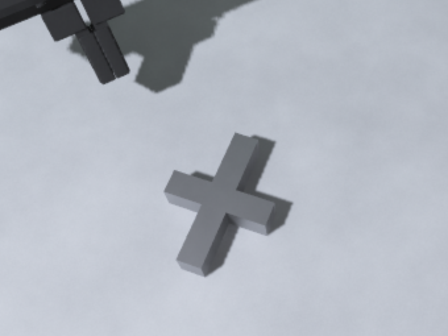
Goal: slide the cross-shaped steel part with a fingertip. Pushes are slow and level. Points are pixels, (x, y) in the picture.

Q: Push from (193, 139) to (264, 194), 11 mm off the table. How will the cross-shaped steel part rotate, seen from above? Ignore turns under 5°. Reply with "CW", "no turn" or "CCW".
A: CW
